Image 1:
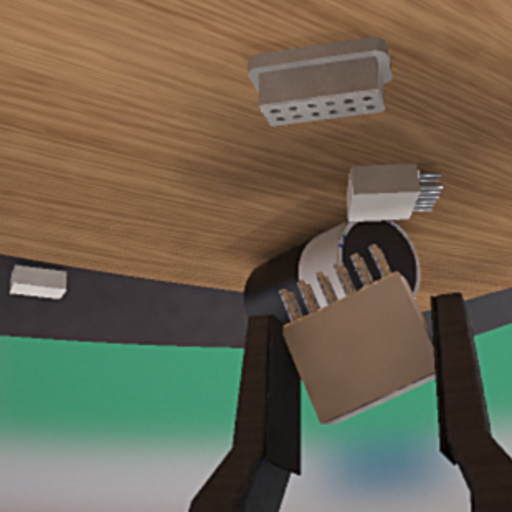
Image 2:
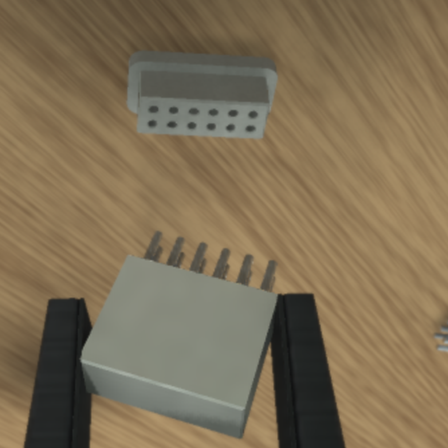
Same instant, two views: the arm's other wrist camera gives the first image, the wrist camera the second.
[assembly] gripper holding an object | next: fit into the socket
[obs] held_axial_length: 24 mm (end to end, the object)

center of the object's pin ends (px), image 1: (330, 270)
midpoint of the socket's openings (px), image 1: (322, 109)
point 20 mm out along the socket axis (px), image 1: (327, 209)
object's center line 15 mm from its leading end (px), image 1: (364, 348)
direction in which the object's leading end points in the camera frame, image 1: [-0.40, -0.83, 0.40]
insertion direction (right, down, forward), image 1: [-0.07, -0.92, 0.39]
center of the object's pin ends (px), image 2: (214, 255)
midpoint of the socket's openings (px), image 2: (202, 119)
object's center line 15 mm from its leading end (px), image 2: (182, 339)
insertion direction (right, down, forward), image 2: [-0.02, -0.71, 0.71]
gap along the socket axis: 30.6 mm
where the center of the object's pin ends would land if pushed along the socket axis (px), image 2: (206, 113)
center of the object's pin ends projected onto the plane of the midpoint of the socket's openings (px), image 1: (321, 114)
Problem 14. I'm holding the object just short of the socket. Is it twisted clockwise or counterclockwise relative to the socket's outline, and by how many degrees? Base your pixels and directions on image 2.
Counterclockwise, 6 degrees.
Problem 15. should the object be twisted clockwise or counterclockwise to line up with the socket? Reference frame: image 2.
clockwise
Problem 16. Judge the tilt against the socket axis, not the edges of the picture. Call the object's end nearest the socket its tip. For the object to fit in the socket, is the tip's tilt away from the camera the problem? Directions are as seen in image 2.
Yes
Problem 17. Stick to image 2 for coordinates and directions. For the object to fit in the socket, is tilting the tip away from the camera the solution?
No
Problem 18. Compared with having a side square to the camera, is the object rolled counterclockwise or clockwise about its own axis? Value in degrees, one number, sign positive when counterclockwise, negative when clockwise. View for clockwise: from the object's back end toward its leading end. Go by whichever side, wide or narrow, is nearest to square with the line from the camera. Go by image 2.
12
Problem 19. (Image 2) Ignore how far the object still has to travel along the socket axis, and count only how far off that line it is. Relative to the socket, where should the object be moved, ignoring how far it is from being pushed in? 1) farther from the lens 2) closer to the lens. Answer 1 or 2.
1
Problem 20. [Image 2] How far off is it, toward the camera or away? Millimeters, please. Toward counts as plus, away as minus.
+1.6 mm
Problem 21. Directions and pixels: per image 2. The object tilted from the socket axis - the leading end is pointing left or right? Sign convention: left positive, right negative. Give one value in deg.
-19
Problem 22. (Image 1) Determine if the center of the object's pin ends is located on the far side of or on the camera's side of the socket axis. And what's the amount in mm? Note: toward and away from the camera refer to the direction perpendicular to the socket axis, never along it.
far side, 1.8 mm
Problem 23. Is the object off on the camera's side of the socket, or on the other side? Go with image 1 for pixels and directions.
the other side
